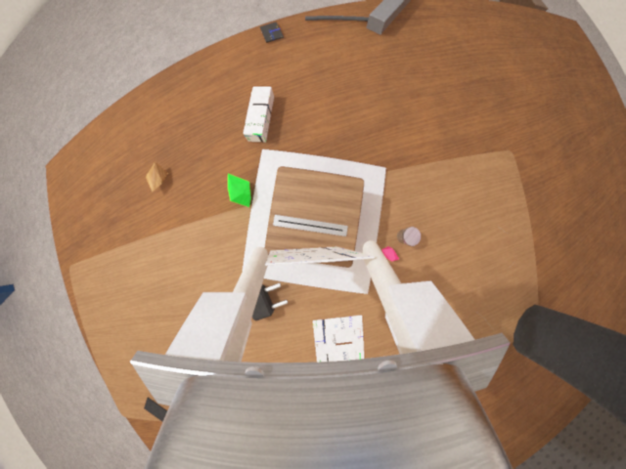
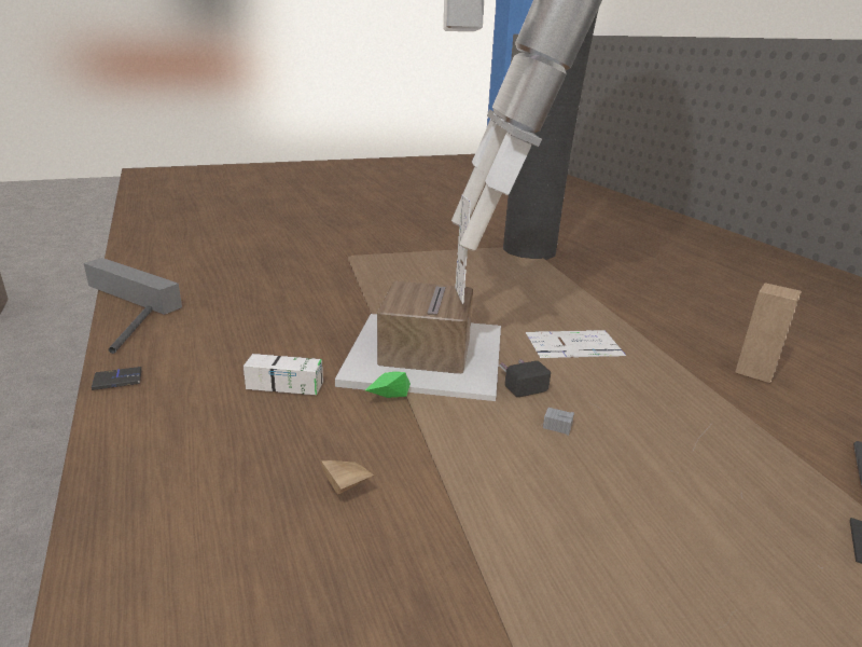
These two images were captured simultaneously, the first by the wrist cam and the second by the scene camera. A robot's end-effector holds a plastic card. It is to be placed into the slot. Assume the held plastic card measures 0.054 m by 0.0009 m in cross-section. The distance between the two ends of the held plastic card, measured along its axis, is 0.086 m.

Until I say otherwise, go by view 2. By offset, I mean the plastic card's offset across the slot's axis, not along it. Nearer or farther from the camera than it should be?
nearer
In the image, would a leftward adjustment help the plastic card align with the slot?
Yes
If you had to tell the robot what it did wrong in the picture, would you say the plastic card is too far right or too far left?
I'd say it's too far right.
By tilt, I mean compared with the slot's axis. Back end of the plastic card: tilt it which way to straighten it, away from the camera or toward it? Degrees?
Toward the camera, 8°
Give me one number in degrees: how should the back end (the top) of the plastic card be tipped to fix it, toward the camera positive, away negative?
+8°
